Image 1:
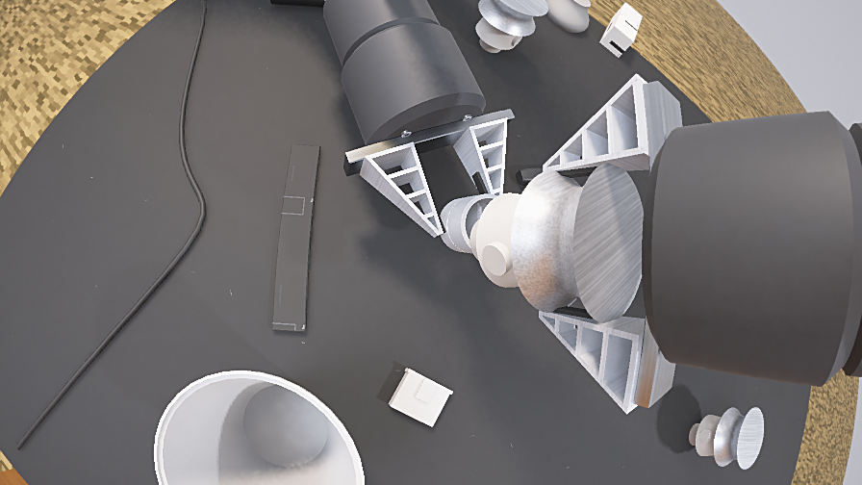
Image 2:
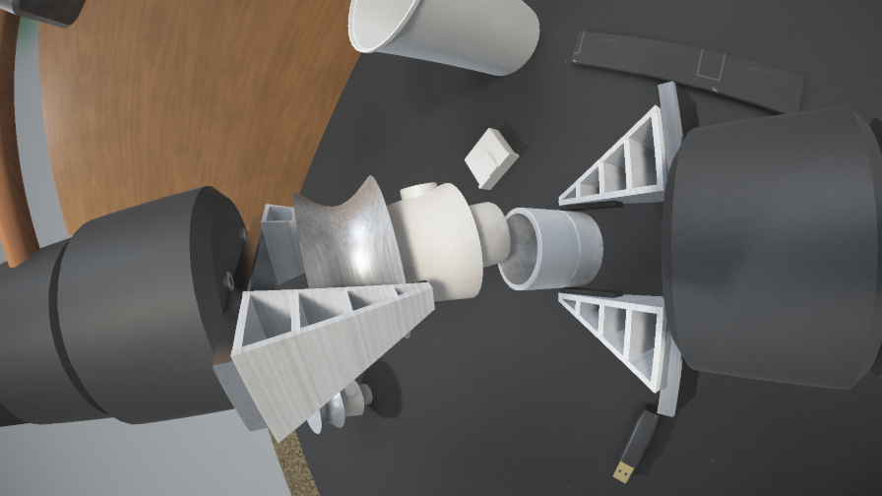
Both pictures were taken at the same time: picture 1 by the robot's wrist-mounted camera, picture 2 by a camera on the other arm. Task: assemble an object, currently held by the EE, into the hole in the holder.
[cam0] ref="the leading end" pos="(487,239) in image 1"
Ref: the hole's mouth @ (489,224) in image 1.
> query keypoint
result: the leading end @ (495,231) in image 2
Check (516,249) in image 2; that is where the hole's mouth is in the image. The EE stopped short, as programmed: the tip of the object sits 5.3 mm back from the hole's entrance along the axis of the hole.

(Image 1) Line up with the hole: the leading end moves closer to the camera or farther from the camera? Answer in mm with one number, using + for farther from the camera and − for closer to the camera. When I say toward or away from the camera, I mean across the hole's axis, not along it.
3.7
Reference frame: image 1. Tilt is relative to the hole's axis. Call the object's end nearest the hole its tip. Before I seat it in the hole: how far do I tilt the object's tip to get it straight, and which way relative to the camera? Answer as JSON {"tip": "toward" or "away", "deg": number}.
{"tip": "away", "deg": 14}
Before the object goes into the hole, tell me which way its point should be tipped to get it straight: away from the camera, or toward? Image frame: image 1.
Away
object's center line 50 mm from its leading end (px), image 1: (586,242)
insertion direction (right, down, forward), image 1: [-0.37, -0.02, 0.93]
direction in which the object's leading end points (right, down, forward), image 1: [-0.58, -0.01, 0.81]
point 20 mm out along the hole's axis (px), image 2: (462,248)
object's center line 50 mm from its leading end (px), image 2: (349,266)
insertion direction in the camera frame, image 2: [0.92, 0.01, 0.39]
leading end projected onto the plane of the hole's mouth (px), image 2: (508,232)
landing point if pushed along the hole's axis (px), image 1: (481,239)
